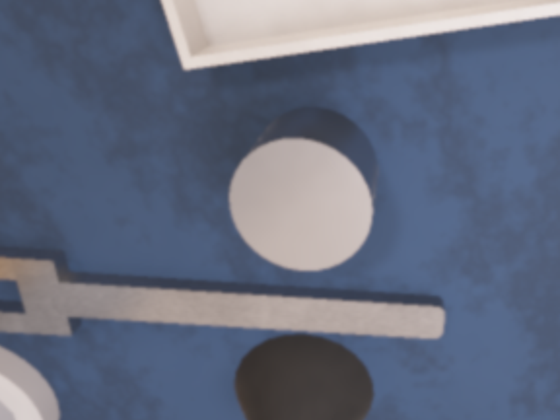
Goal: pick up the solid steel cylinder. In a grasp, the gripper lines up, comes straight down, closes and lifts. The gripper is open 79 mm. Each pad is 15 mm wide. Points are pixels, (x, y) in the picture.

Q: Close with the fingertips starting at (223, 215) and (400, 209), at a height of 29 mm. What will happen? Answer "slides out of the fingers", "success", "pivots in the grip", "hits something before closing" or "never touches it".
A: success
